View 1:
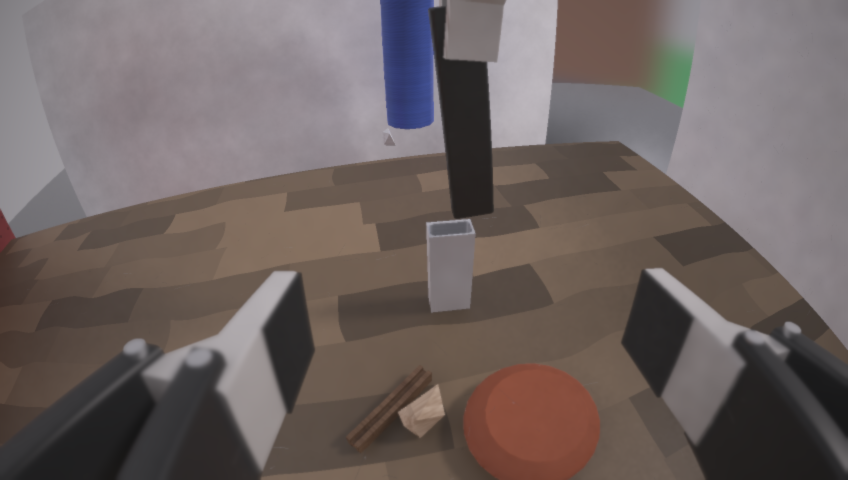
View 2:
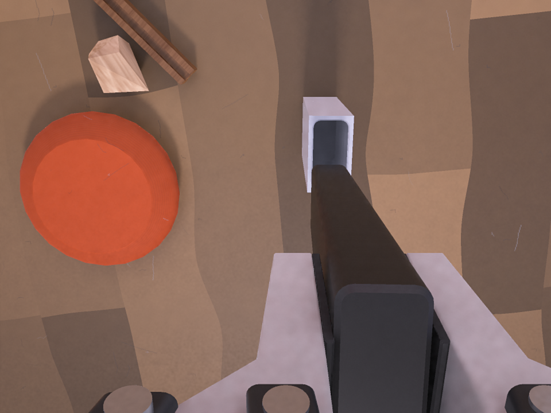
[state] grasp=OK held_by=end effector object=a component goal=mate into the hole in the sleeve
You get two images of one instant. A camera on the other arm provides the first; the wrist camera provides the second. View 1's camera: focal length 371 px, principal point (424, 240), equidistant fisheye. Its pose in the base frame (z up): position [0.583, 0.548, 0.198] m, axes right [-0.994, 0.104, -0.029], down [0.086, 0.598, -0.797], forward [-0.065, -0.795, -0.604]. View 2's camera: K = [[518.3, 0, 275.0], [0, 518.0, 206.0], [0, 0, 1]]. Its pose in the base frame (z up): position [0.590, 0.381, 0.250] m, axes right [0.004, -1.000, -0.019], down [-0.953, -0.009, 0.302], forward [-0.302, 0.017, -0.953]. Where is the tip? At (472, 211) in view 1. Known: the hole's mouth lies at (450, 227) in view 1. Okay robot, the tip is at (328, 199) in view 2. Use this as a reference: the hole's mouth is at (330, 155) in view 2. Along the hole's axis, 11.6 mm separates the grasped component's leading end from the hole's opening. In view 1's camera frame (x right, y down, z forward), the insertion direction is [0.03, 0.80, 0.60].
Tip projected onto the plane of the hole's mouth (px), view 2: (325, 190)
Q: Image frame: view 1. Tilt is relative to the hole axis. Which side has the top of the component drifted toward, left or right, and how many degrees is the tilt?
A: Left, 5°
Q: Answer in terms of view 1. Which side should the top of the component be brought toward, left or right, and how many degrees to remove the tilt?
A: Right, 5°
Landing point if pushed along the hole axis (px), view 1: (471, 227)
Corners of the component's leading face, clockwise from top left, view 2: (313, 166), (344, 166), (342, 231), (312, 230)
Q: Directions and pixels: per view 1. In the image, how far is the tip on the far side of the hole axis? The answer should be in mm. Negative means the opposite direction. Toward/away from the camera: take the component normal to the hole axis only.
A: 1.7
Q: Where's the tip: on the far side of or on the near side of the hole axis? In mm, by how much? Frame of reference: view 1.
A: Far side, 1.7 mm
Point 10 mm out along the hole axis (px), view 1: (450, 214)
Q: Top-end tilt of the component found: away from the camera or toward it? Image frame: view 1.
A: The top end is tilted 3° toward the camera.
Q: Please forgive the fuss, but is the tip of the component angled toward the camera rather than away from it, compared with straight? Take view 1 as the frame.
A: No
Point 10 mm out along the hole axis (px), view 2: (332, 161)
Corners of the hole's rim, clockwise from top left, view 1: (429, 223), (468, 220), (472, 232), (431, 235)
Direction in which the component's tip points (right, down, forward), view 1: [0.13, 0.77, 0.63]
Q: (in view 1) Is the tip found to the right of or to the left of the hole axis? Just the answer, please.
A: Right
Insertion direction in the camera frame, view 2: [0.02, -0.30, 0.95]
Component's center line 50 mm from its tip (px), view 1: (467, 134)
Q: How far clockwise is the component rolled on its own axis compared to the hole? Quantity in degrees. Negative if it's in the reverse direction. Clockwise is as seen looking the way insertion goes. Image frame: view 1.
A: 0
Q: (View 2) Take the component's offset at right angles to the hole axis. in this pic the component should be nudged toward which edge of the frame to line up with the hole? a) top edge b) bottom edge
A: a
